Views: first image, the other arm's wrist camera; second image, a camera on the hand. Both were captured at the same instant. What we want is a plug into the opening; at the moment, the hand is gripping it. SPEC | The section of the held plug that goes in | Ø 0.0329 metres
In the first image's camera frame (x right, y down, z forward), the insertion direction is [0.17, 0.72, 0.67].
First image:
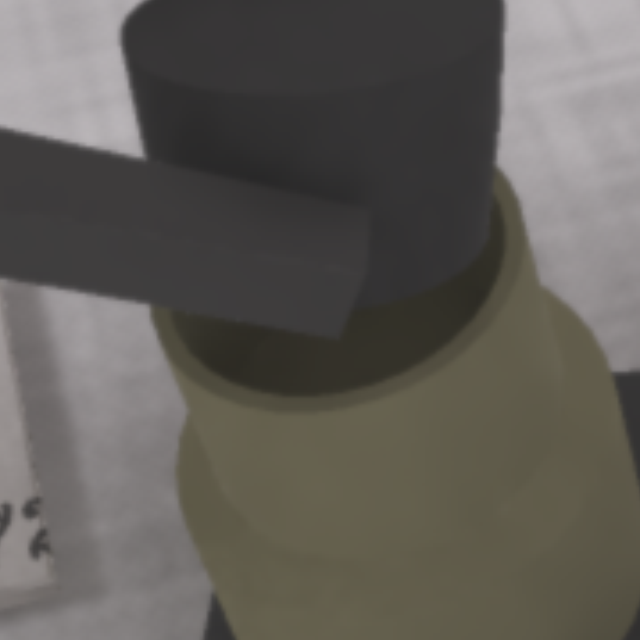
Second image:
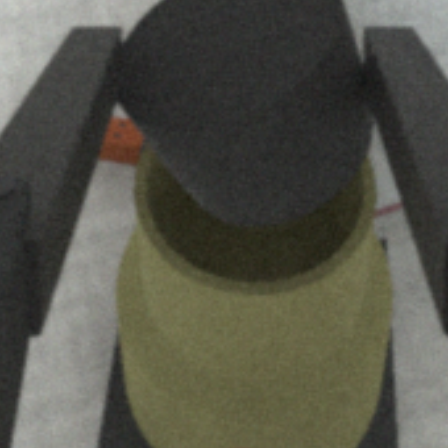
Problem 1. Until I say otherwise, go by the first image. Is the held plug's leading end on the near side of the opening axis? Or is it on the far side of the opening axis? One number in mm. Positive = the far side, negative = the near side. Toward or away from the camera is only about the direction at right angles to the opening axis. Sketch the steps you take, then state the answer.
The first image: leading end at (331, 236), opening at (335, 258)
The second image: leading end at (280, 143), opening at (255, 181)
Let g be the gap along the axis, d the offset away from the first image's camera, and s the offset to the right in the first image
s ≈ 0.3 mm
In the first image it looks 2.0 mm out along the axis: 0.69 g + 0.72 d = 2.0
In the second image it looks 3.7 mm across the axis (right is positive): -0.94 d - 0.33 s = 3.7
Solving: g = 7.1 mm, d = -4.0 mm
Answer: -4.0

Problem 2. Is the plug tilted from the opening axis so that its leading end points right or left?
left

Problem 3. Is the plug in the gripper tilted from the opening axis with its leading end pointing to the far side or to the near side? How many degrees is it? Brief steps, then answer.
If it were straight, the plug would be seen about 44° from end-on
It's seen about 63° from end-on
Its tail end leans 63 - 44 = 19° to the far side, so its leading end points to the near side
Answer: near side, 19°
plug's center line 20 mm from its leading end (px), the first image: (315, 39)
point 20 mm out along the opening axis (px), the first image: (286, 114)
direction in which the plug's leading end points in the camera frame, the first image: [0.05, 0.93, 0.37]
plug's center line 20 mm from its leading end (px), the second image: (230, 46)
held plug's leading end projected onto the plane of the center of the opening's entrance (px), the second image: (279, 173)
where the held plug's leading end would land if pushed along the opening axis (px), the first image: (348, 285)
